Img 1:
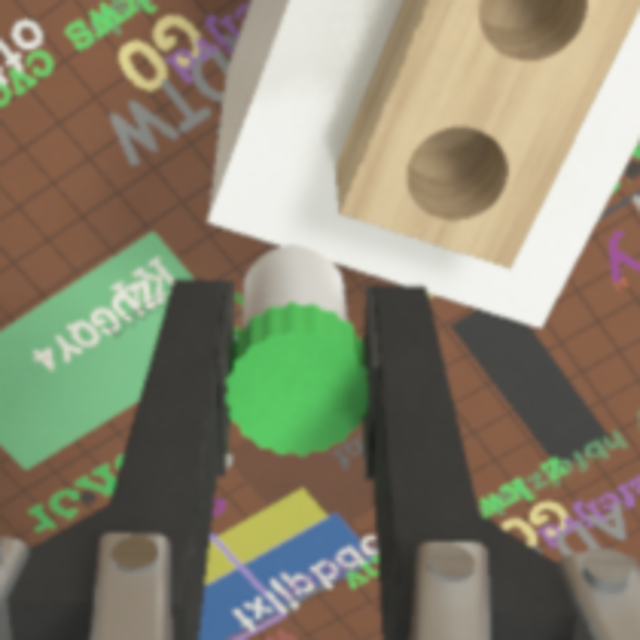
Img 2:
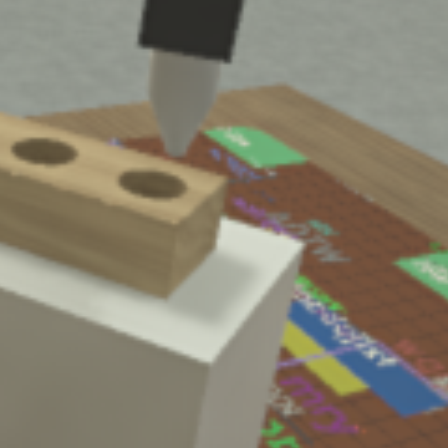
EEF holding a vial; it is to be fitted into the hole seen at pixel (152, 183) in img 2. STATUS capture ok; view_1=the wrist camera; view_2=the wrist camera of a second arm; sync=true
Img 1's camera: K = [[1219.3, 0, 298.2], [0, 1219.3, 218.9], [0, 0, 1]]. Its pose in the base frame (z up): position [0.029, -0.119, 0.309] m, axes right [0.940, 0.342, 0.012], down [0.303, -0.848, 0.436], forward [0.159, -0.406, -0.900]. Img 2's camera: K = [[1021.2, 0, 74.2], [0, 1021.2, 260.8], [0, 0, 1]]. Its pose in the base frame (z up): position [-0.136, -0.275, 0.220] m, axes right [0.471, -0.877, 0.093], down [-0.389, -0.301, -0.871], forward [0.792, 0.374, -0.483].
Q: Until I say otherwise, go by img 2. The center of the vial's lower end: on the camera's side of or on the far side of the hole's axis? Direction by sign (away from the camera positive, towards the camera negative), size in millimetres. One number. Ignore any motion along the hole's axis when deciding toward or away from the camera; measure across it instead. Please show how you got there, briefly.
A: Img 2: tip at (175, 153), hole at (152, 183)
Img 1: tip at (291, 253), hole at (457, 174)
Let g be the gap along the axis, d the offset away from img 2's camera, and s the offset to the right in img 2
s ≈ 4.2 mm
In img 2 it looks 7.3 mm out along the axis: 0.91 g + 0.41 d = 7.3
In img 1 it looks -29.2 mm across the axis (right is positive): 0.95 d - 0.32 s = -29.2
Solving: g = 21.2 mm, d = -29.3 mm
Final answer: -29.3

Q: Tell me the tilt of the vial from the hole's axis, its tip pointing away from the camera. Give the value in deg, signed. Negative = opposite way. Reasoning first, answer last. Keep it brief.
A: If it were straight, the vial would be seen about 68° from end-on
It's seen about 69° from end-on
Its rear end leans 69 - 68 = 1° away from the camera, so its tip points towards the camera
Final answer: -1
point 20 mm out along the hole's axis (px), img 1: (473, 224)
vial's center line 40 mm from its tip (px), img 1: (297, 383)
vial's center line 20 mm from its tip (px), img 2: (185, 64)
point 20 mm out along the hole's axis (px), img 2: (163, 110)
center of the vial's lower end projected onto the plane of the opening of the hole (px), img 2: (162, 238)
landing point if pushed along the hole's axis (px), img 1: (290, 198)

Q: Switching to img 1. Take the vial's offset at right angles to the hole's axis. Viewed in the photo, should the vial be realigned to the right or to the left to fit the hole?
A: Right

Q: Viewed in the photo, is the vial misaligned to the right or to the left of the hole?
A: Left
